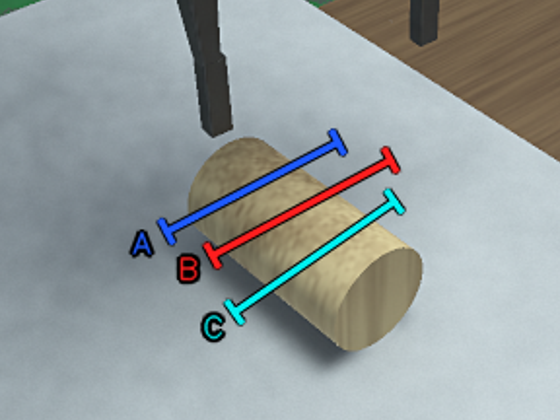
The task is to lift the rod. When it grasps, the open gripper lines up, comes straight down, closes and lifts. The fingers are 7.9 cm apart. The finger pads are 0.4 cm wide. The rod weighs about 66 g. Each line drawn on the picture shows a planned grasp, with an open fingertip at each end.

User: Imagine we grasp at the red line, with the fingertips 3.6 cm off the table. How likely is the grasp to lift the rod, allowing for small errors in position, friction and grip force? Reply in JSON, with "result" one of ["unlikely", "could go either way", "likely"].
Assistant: {"result": "unlikely"}
